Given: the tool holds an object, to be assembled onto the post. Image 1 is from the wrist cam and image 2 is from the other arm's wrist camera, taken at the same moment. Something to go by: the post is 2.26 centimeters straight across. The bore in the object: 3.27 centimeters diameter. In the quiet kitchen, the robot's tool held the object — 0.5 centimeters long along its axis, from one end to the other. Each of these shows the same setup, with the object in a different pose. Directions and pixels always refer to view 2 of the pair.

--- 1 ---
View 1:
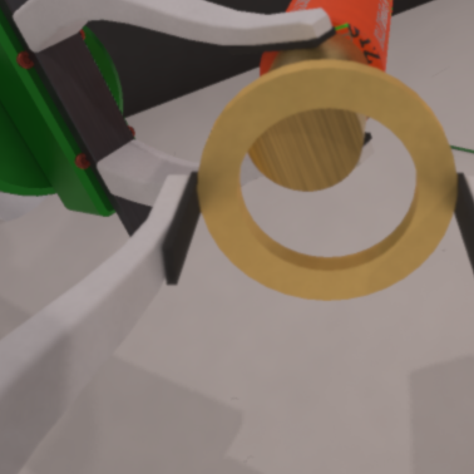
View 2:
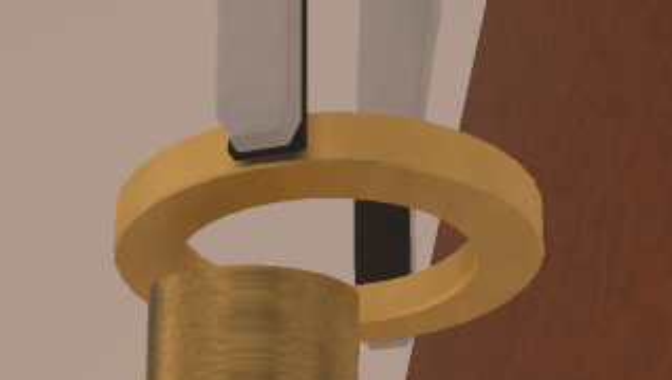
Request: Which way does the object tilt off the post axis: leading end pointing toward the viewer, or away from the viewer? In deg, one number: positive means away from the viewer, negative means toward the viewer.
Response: -6
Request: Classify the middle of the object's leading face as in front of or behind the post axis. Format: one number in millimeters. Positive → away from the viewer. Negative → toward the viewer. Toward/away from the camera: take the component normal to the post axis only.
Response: +3.0
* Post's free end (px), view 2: [253, 298]
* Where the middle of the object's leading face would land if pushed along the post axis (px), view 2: [326, 307]
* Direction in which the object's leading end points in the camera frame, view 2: [-0.01, 0.97, -0.23]

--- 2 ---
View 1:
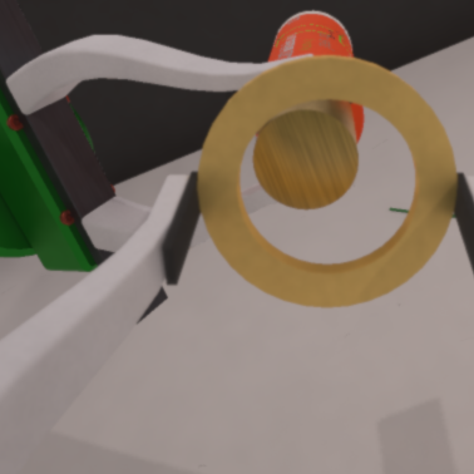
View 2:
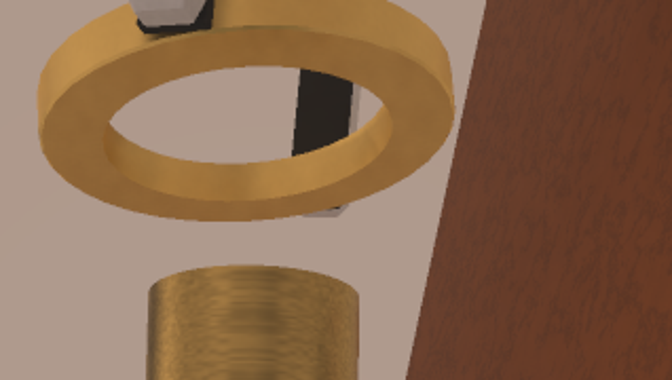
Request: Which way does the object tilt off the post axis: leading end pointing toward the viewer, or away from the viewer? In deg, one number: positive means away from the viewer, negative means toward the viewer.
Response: -2
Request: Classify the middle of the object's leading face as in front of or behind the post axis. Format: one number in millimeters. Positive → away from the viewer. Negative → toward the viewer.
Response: +5.2
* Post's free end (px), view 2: [253, 298]
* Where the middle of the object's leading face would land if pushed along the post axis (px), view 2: [244, 312]
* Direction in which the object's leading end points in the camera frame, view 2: [0.07, 0.99, -0.16]

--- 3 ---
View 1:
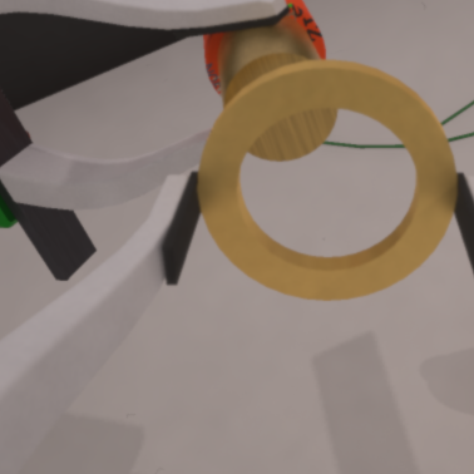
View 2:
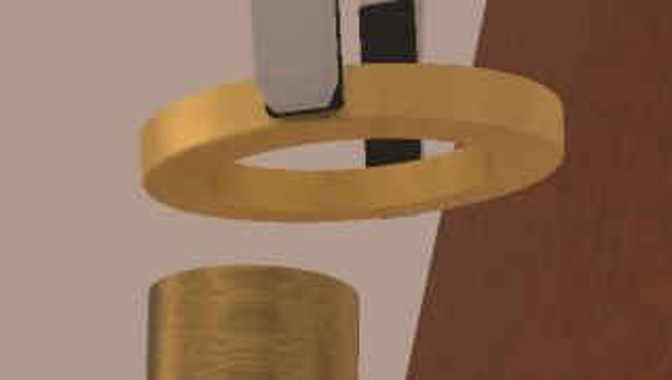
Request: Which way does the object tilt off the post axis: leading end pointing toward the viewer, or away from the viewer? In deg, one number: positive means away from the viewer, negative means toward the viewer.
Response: +9
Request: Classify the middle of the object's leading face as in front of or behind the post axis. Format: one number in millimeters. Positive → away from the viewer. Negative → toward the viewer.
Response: +4.3
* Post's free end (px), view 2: [253, 298]
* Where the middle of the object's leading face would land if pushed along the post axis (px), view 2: [348, 311]
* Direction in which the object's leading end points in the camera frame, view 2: [0.05, 1.00, 0.03]
